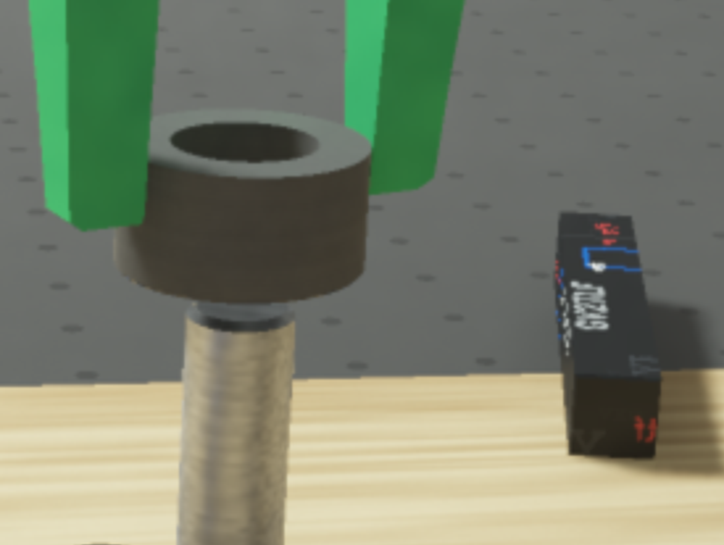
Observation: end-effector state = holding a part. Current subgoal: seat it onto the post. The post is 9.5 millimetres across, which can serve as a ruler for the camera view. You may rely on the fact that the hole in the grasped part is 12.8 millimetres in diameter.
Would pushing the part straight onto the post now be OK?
Yes. It's lined up and straight, so push it straight on.
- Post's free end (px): (241, 306)
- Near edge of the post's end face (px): (240, 321)
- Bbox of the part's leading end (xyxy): [113, 226, 364, 305]
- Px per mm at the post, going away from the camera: 3.8
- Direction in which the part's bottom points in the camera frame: [-0.08, 0.97, 0.24]
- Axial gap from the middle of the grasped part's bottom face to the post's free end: 4 mm
